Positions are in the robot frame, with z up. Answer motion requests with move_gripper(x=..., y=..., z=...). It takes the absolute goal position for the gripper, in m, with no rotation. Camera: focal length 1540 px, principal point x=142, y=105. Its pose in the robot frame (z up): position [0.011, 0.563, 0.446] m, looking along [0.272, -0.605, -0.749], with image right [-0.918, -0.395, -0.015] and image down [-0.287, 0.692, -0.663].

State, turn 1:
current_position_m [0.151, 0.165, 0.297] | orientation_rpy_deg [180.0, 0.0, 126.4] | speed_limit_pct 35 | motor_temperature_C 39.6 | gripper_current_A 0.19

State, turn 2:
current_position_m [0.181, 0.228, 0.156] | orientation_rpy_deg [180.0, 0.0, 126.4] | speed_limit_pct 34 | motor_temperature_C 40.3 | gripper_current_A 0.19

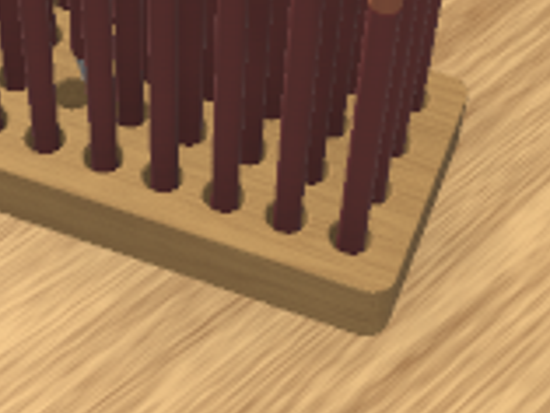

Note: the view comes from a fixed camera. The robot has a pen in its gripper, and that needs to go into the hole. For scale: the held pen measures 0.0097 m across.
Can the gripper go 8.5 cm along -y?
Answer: move_gripper(x=0.181, y=0.143, z=0.156)
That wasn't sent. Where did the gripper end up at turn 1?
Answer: [0.151, 0.165, 0.297]
